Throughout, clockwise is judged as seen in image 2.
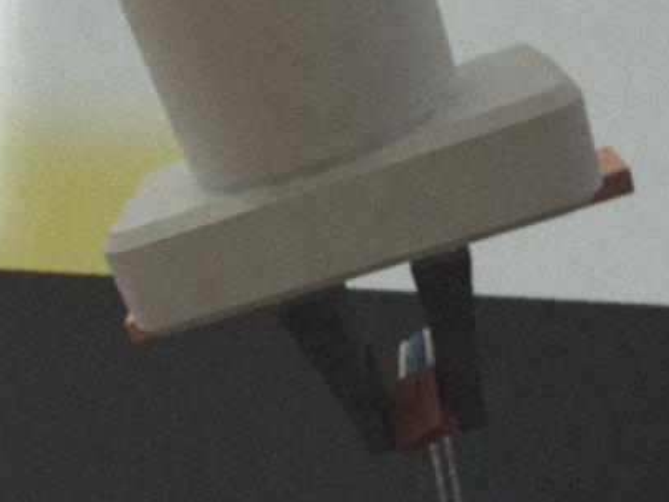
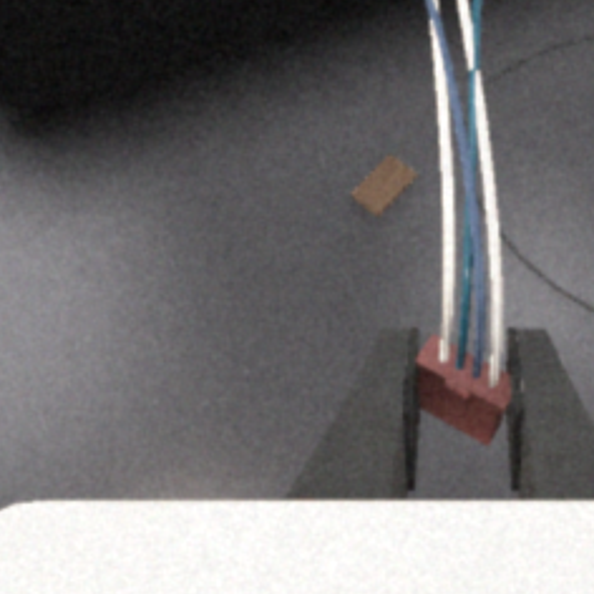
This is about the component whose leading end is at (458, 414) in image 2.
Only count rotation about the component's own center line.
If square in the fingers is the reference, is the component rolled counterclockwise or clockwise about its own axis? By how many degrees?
Clockwise, 29°
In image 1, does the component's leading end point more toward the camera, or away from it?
Toward
